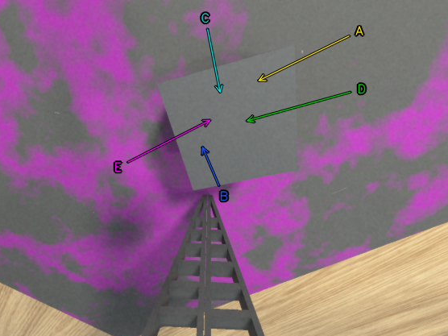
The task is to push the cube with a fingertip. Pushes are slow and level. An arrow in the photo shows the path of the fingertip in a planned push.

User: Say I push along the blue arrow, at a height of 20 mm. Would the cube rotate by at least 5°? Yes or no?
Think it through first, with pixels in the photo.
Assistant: The push goes from (218, 185) to (202, 147).
In the photo, it goes mostly up.
The center of mass is at (229, 117).
The push's line passes left of the center of mass.
Pushing up, left of the center of mass, turns it clockwise.
Answer: Yes
